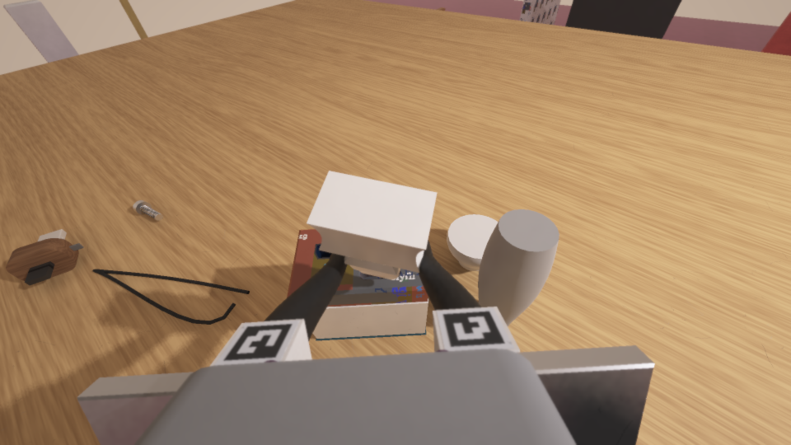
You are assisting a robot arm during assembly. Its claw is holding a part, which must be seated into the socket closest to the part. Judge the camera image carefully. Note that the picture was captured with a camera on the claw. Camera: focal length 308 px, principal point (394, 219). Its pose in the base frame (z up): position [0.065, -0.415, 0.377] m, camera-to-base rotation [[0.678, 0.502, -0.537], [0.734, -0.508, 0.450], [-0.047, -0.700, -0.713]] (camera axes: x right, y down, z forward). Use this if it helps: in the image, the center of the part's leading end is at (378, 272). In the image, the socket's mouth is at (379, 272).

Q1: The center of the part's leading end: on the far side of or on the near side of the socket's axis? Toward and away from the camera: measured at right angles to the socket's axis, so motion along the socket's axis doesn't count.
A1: near side
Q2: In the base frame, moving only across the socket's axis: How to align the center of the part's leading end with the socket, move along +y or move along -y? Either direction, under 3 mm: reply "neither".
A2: +y
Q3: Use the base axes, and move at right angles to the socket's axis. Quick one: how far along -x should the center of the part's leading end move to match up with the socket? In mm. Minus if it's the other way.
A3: +4.9
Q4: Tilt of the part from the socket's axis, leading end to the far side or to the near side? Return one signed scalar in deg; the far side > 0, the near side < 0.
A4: +9
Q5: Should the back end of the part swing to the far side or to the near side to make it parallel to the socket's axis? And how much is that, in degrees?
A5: 9 degrees to the far side
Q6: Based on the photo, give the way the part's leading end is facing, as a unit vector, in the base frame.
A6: [-0.24, 0.12, -0.96]
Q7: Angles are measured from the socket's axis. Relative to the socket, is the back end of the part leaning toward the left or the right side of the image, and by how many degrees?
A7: Toward the right side, 2 degrees
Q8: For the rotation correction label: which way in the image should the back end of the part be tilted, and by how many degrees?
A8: Left, 2°
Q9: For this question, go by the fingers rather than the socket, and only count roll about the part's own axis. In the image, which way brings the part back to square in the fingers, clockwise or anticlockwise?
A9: anticlockwise
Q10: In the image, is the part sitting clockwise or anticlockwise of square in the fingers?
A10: clockwise
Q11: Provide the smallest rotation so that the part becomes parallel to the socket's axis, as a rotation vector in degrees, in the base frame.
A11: [-3, -9, 0]
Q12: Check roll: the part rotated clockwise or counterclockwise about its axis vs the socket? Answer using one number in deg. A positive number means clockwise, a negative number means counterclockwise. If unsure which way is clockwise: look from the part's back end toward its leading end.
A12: +15
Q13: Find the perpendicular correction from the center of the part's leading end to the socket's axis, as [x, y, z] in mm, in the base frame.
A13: [-4.9, 4.1, 0.7]
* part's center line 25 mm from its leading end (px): (377, 254)
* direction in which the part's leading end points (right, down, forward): [-0.02, 0.49, 0.87]
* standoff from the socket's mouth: 12.6 mm
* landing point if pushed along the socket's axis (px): (380, 282)
